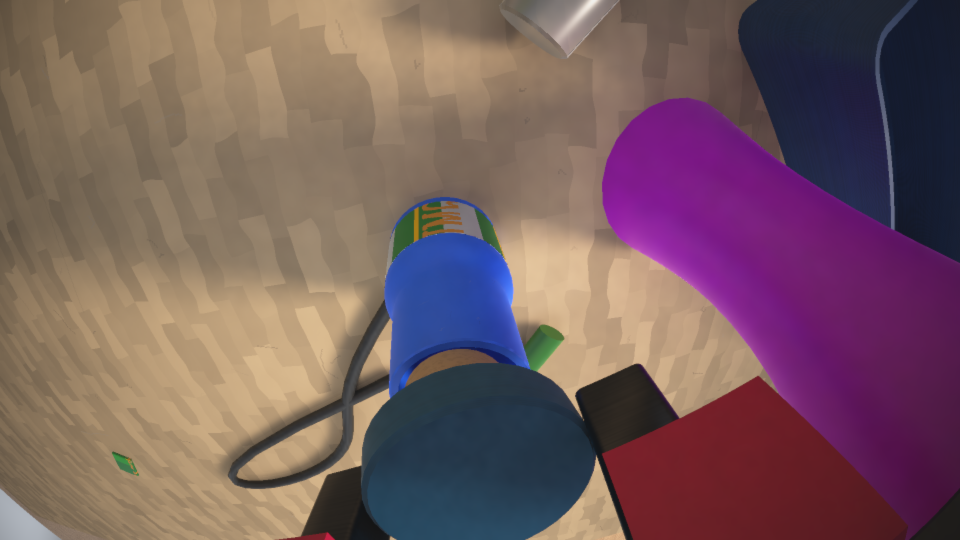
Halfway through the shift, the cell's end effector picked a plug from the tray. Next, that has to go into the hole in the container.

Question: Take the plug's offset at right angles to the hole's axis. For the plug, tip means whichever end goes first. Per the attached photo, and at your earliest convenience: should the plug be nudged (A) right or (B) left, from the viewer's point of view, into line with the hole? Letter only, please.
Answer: A
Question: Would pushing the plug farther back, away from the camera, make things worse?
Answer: No
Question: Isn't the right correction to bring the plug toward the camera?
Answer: No
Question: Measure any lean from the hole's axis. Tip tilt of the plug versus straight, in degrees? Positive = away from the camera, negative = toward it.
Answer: +12°
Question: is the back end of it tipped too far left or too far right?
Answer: right
